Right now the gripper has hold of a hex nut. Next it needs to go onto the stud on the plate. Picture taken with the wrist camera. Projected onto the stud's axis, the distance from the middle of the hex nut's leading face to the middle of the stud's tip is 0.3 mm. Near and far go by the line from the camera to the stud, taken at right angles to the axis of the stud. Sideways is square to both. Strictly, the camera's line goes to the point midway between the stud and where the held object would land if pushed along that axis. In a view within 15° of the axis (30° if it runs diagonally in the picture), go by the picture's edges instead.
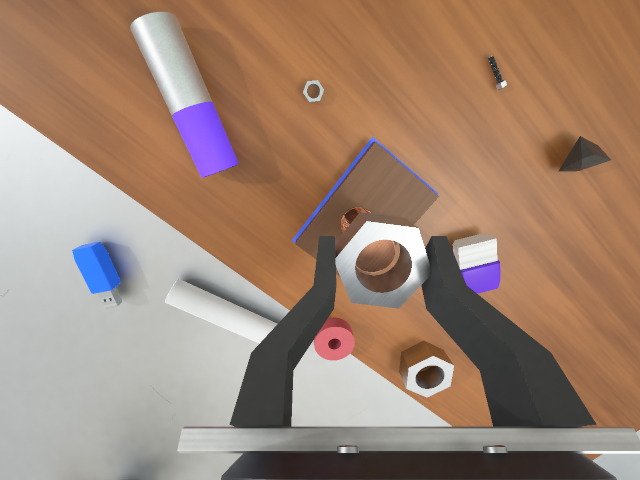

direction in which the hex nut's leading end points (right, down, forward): [-0.01, -0.31, 0.95]
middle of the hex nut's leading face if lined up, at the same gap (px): (372, 252)

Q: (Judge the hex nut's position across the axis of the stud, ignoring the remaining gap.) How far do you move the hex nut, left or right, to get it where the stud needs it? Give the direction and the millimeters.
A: 1 mm left

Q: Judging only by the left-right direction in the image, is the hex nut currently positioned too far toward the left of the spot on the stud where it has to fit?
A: No
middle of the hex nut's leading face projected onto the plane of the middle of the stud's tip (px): (374, 252)
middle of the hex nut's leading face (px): (375, 252)
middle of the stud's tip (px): (372, 252)
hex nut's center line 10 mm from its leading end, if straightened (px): (379, 260)
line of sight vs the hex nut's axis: 21 degrees
